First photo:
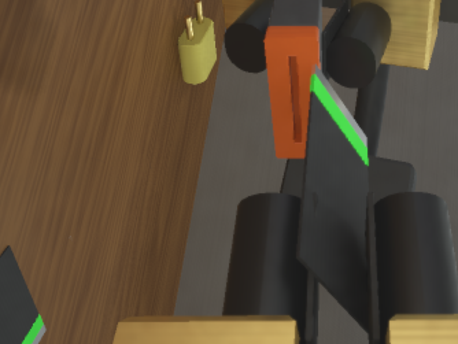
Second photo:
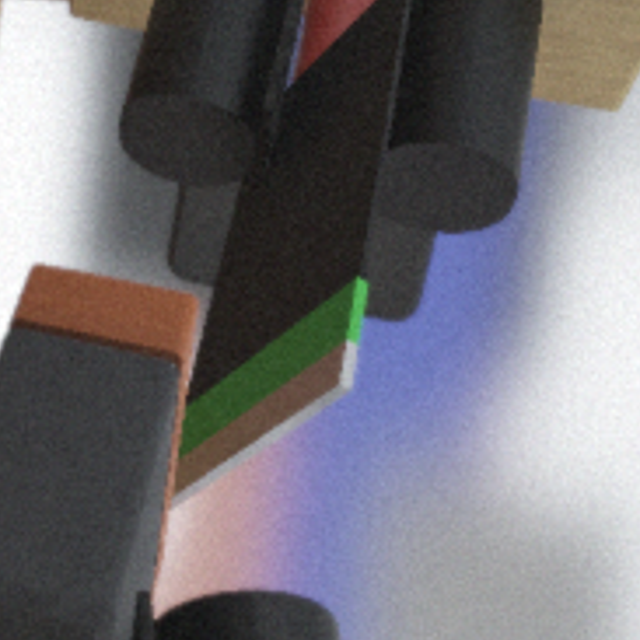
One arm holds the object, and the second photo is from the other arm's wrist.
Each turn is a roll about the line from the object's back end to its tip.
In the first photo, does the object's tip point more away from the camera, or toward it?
Away

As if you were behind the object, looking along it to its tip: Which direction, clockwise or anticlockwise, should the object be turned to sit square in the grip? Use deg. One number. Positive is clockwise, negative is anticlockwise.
28.6
